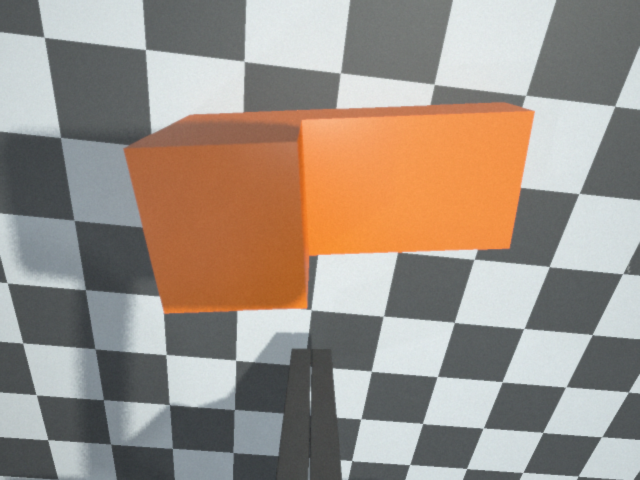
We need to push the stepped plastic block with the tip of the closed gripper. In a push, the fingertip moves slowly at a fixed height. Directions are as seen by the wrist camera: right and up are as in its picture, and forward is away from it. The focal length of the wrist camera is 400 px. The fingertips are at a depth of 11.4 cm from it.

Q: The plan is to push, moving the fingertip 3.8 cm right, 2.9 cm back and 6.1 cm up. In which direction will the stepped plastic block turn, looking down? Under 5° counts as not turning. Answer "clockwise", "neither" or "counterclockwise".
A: counterclockwise

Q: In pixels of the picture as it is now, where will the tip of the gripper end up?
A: (487, 130)

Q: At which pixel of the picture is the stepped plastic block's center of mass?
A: (314, 190)
